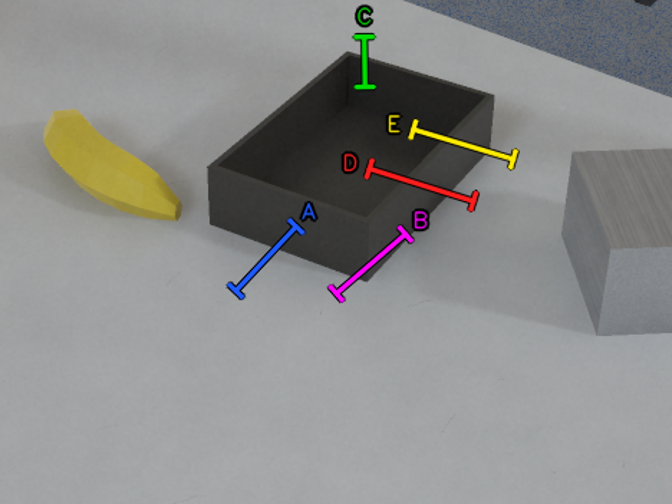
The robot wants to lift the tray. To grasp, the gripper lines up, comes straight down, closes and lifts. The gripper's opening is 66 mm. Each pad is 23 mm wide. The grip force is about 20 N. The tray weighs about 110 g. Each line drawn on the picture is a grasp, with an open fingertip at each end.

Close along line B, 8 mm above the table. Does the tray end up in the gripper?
No
